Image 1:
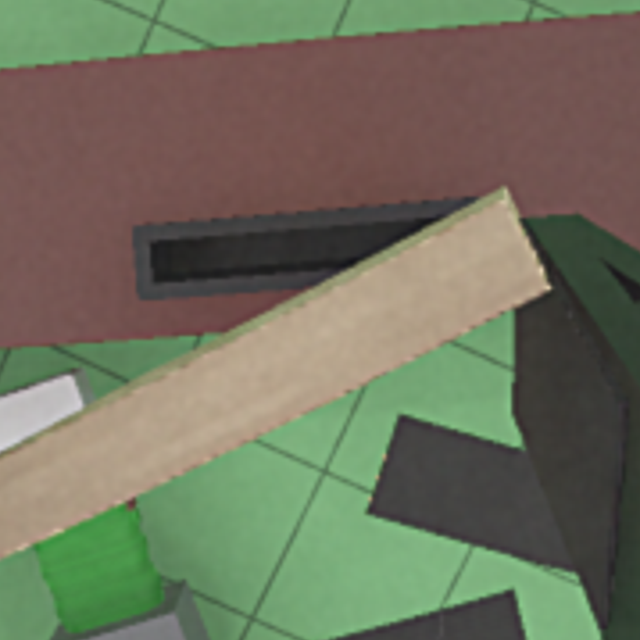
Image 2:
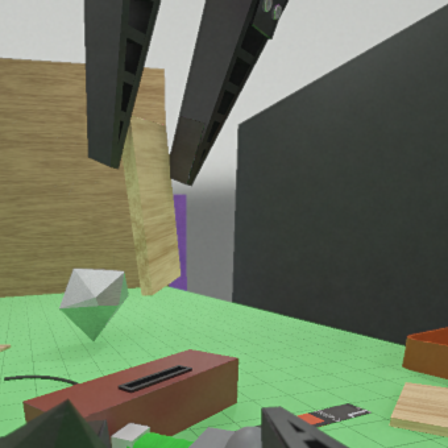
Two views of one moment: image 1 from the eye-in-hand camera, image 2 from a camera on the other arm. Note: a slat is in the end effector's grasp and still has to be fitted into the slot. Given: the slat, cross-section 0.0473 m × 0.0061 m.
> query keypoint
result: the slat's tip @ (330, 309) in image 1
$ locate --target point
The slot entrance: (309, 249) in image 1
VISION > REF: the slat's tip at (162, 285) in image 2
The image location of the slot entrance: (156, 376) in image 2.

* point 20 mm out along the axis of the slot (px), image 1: (309, 256)
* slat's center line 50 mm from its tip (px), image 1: (253, 367)
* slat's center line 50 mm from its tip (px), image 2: (150, 182)
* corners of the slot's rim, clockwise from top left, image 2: (123, 385), (179, 366), (187, 368), (131, 388)
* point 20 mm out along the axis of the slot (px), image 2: (155, 343)
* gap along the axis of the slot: 52 mm
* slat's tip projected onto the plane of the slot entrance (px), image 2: (165, 376)
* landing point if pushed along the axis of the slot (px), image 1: (326, 279)
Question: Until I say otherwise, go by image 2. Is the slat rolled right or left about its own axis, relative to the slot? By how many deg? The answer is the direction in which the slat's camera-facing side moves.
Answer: right, 23 degrees
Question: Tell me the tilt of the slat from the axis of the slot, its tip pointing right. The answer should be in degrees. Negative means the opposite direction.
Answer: 5
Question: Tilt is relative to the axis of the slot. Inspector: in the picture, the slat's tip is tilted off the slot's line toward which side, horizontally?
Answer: Right
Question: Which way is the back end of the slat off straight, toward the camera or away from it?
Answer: Toward the camera, by 5°.
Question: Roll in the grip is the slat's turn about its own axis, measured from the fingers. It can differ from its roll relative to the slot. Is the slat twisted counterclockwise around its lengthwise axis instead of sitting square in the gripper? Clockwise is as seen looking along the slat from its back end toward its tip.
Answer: yes
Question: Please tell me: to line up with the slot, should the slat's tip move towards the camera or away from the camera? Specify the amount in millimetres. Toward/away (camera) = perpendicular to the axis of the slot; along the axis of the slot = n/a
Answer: away, 2 mm
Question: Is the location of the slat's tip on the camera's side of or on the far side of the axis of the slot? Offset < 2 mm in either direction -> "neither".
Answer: neither
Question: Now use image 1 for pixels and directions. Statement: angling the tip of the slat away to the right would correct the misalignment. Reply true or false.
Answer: false
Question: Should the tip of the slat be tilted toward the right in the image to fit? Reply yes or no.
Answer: no
